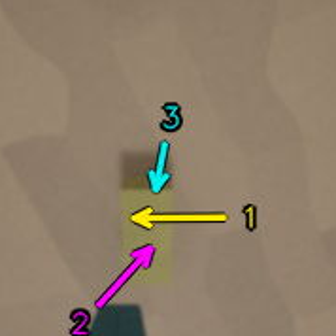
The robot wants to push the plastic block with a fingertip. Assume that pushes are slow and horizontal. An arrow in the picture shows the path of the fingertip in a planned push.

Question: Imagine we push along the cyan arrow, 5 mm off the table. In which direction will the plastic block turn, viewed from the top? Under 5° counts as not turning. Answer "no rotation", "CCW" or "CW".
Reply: no rotation

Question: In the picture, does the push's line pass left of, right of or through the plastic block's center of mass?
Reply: Through it

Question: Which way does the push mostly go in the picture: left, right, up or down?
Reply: down
